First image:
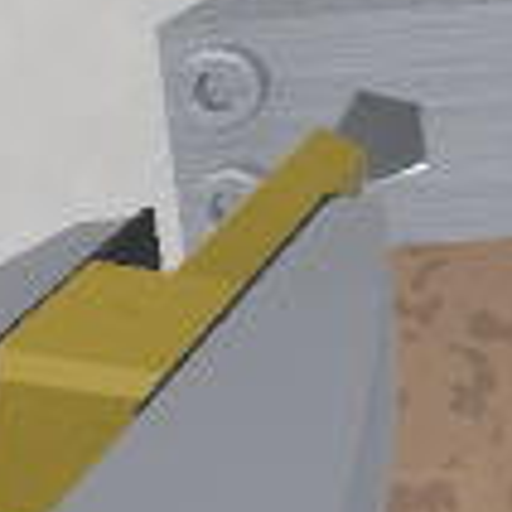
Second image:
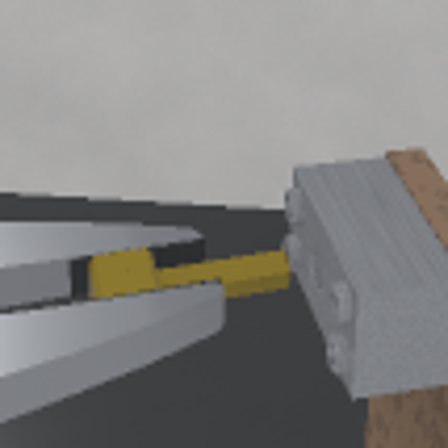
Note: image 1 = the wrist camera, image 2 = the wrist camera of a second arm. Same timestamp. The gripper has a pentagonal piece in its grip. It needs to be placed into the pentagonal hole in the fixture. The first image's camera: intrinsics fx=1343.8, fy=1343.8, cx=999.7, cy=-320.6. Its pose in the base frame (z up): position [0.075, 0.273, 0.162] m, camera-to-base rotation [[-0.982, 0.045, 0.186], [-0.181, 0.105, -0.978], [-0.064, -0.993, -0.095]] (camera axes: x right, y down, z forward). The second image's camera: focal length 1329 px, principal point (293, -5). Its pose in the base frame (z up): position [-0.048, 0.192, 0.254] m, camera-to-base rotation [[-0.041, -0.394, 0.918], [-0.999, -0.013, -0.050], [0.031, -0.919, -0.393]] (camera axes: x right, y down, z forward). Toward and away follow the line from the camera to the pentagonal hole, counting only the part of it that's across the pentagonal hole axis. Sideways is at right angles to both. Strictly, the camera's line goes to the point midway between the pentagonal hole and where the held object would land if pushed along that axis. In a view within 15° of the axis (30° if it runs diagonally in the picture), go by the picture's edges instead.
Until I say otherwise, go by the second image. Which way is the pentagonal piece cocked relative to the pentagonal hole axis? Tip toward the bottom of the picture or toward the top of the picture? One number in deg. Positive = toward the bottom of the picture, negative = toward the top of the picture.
-2
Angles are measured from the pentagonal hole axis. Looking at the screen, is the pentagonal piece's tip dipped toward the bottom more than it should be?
No
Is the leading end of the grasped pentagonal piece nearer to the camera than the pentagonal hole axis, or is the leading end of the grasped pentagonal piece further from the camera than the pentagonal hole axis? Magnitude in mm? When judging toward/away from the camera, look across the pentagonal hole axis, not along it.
1.6 mm further
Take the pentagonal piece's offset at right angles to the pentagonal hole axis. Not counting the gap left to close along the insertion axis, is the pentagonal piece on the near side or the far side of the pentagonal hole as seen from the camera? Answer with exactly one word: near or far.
far
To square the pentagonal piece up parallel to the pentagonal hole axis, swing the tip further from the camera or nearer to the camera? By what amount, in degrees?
1° nearer
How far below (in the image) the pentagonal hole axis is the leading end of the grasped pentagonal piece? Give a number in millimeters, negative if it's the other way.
-1.2
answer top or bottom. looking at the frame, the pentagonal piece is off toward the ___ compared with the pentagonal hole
top
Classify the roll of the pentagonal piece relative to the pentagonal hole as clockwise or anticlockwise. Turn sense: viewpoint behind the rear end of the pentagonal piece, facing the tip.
Clockwise
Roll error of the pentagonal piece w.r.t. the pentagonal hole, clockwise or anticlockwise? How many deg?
15° clockwise
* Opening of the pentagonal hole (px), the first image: (379, 138)
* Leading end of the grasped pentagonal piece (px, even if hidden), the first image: (329, 166)
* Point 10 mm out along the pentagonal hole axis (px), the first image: (324, 194)
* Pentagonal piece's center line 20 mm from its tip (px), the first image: (200, 307)
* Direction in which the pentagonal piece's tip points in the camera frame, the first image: [-0.07, -0.11, 0.99]
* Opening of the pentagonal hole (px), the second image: (316, 269)
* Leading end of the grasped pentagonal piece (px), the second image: (286, 266)
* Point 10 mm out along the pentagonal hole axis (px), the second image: (261, 276)
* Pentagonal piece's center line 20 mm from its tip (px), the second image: (176, 285)
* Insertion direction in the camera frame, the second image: [0.97, -0.07, 0.24]
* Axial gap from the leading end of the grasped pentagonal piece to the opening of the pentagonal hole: 4.9 mm
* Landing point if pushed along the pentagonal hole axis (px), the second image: (313, 263)
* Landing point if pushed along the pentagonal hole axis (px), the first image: (355, 140)
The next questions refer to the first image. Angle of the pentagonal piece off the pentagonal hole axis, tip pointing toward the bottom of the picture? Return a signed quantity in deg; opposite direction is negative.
-2
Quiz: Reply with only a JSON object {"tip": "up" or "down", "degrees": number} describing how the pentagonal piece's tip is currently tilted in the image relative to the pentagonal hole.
{"tip": "up", "degrees": 2}
